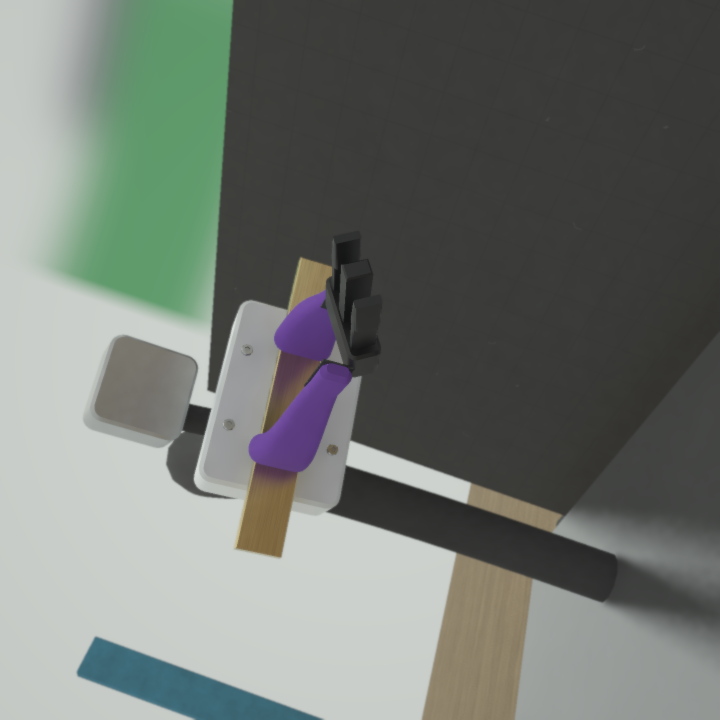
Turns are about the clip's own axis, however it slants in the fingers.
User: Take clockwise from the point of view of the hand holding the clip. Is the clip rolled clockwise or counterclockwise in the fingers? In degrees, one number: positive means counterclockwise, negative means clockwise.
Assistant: -26
